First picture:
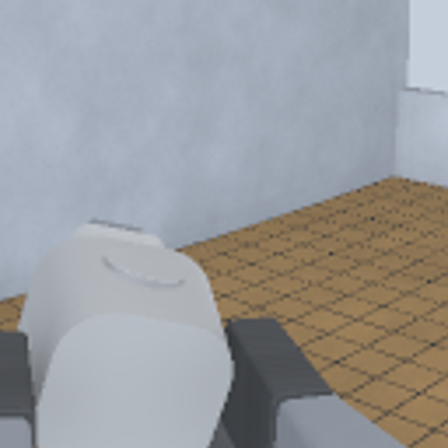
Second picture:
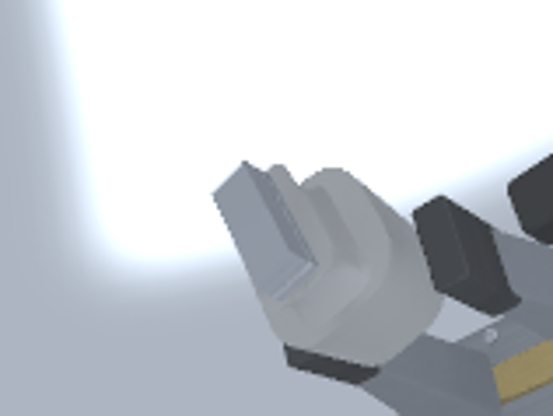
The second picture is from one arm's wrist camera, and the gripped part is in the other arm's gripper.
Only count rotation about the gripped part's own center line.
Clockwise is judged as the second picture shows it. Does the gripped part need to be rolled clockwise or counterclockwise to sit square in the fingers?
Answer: clockwise
